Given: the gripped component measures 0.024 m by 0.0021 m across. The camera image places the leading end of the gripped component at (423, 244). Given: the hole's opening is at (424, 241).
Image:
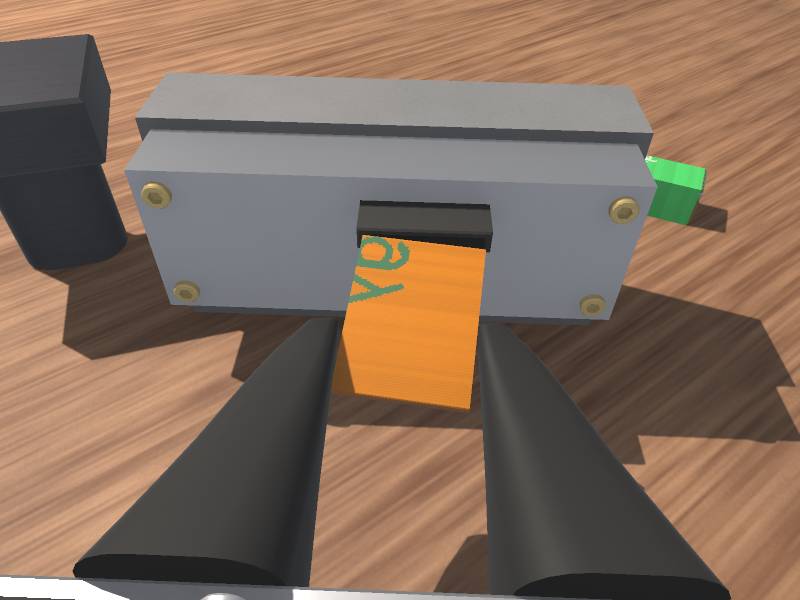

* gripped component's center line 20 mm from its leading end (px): (409, 338)
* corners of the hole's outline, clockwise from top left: (362, 234), (486, 238), (484, 248), (363, 244)
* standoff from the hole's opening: 3 mm
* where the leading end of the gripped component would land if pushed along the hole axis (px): (423, 233)
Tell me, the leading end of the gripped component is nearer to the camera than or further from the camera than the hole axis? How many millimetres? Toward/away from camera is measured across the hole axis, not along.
2 mm nearer
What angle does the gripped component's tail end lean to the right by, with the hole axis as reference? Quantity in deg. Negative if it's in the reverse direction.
-7
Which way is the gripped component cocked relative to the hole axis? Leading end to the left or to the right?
right
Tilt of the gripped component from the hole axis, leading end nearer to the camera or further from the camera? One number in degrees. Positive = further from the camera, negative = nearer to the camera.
-19
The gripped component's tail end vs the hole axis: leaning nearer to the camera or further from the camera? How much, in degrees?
19° further
